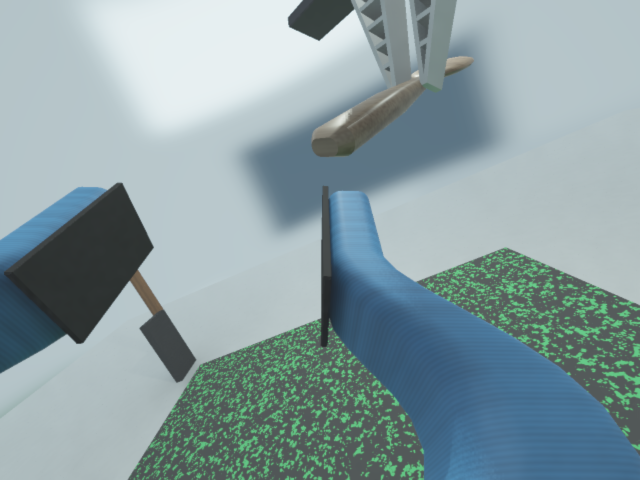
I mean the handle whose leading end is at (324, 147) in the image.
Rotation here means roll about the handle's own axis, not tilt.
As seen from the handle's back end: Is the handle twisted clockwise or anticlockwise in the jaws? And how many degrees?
anticlockwise, 16 degrees
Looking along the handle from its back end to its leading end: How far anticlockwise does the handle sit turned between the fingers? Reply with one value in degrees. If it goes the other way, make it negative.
16
